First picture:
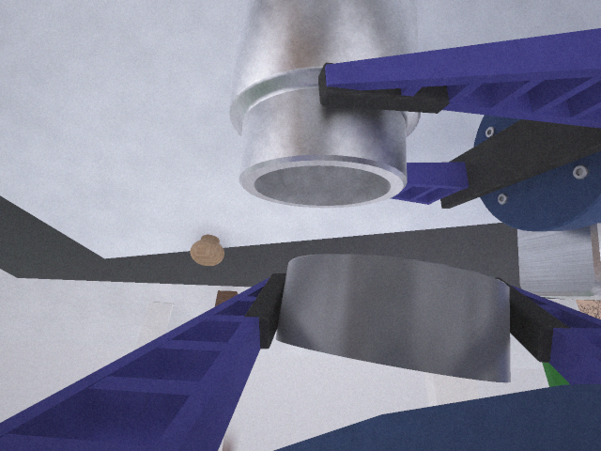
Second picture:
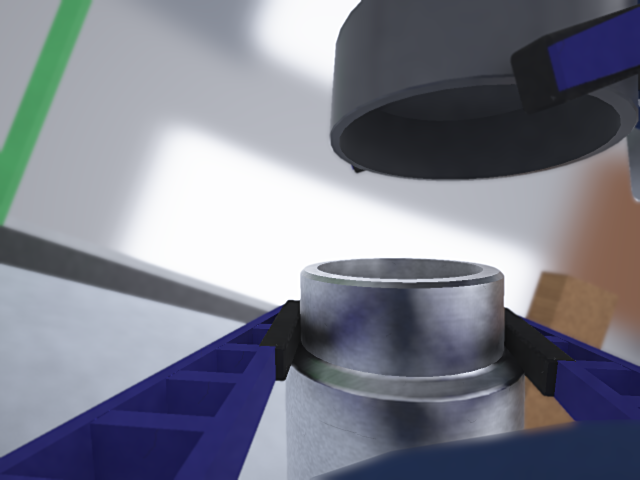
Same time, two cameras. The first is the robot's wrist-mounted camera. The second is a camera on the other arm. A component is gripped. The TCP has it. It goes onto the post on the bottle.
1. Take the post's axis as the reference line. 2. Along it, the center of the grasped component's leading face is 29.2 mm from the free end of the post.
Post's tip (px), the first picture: (321, 189)
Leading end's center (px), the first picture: (389, 279)
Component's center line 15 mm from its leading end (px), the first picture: (385, 332)
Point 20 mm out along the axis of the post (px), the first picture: (320, 249)
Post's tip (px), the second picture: (396, 266)
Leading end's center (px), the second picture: (461, 147)
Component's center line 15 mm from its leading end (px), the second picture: (463, 84)
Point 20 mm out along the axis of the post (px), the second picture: (395, 195)
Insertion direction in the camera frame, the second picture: [0.02, 1.00, 0.05]
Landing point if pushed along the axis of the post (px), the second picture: (460, 275)
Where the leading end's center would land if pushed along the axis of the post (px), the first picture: (388, 183)
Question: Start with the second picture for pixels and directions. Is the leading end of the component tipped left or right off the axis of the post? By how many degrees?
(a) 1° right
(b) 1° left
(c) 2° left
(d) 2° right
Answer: c
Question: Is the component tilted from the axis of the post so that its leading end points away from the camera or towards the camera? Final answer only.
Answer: Towards
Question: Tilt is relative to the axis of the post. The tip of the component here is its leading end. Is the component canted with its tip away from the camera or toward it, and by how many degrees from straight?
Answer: Tip toward the camera, 9°
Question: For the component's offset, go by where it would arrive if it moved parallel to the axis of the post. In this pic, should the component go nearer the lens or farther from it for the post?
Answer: Farther
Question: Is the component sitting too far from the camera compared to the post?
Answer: No
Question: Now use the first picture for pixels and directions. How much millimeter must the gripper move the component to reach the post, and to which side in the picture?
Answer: 21 mm to the left
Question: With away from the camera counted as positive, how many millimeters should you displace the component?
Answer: 5 mm
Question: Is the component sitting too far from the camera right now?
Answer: No
